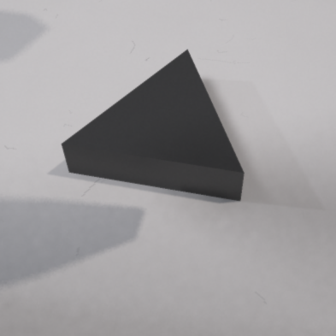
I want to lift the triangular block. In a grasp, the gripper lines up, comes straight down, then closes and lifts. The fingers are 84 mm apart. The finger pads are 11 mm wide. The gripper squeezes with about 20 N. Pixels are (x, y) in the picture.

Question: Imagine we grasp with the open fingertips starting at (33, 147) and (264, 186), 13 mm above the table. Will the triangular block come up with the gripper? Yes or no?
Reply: Yes
